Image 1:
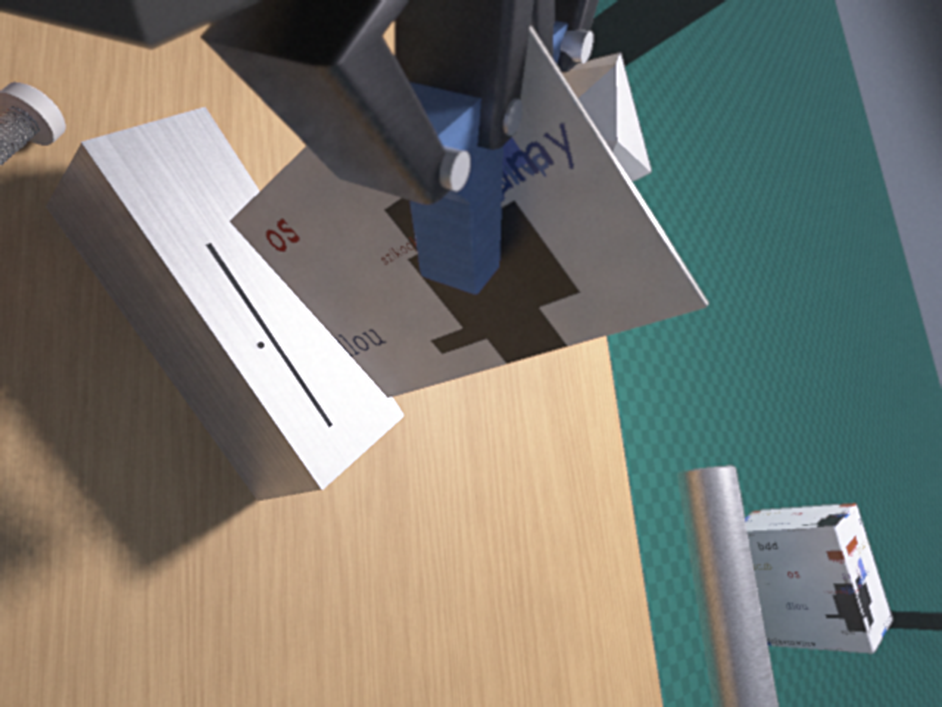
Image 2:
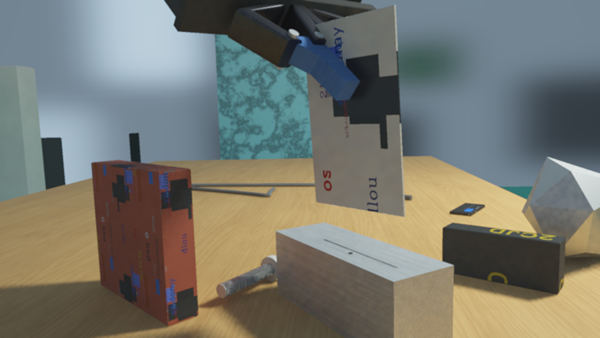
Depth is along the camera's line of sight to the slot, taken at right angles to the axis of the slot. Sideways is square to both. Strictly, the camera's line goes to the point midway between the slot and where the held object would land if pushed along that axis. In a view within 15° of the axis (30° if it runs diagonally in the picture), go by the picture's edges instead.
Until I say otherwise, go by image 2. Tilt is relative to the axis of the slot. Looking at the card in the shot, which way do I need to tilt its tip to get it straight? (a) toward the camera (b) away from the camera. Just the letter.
a
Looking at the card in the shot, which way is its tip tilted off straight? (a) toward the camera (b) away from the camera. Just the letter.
b
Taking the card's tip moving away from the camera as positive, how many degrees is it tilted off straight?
2.2°
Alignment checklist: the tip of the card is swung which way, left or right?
right
